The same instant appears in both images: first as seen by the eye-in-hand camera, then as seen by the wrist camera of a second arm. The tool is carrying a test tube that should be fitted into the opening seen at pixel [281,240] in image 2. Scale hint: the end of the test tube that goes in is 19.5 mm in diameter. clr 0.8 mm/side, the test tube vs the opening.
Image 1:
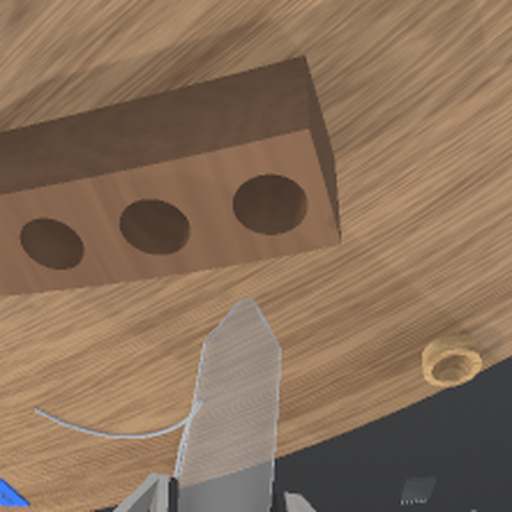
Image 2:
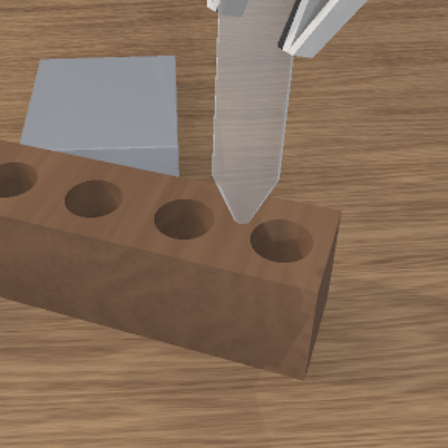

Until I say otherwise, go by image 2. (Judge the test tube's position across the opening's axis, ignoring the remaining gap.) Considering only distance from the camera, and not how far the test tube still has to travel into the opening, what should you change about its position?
Move it farther from the camera

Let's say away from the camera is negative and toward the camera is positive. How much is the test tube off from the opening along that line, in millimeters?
+14 mm

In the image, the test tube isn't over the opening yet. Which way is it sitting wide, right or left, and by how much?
Left, 13 mm

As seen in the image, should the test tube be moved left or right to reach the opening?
Right

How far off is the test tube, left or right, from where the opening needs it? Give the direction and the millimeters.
13 mm left
